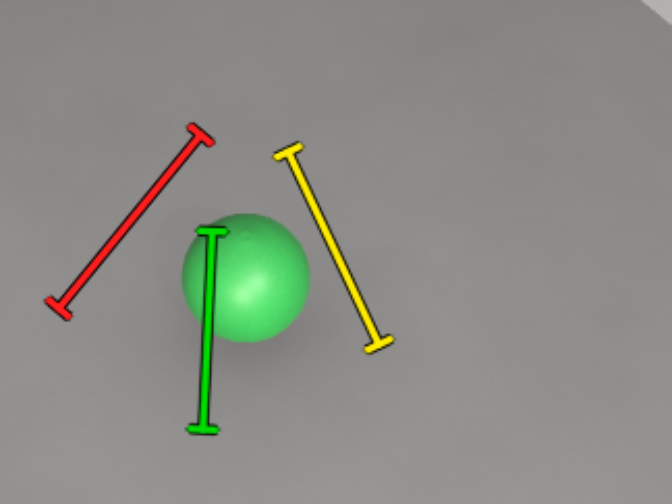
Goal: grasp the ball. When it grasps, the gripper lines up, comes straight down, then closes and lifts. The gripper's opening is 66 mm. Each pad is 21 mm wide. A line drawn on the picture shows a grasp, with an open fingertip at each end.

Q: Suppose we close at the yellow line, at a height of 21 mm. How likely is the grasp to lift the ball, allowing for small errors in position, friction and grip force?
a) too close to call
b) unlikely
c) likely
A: b
